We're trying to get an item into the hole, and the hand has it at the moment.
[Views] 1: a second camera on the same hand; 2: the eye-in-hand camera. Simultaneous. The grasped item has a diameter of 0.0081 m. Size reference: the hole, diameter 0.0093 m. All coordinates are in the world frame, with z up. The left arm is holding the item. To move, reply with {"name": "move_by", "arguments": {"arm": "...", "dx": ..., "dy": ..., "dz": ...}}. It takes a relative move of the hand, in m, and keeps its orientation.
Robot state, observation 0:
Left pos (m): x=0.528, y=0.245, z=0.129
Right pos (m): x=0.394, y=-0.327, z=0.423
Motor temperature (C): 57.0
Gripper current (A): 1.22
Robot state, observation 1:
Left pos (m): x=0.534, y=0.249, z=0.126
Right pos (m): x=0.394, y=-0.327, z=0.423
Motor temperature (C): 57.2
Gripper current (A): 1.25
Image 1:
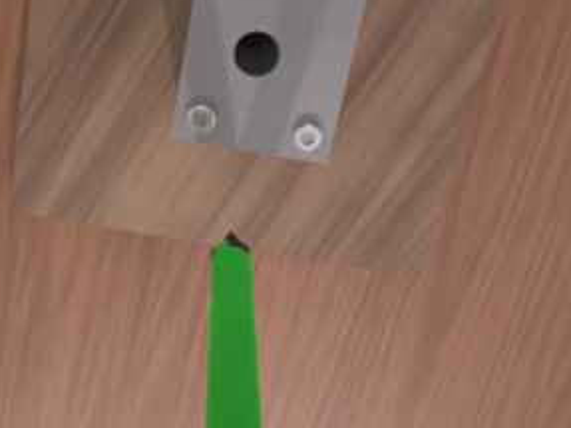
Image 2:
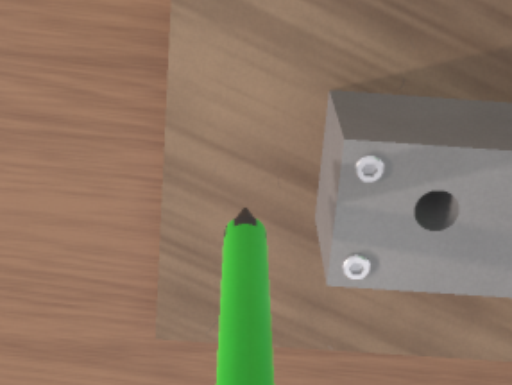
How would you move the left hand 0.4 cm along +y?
{"name": "move_by", "arguments": {"arm": "left", "dx": 0.000, "dy": 0.004, "dz": 0.000}}
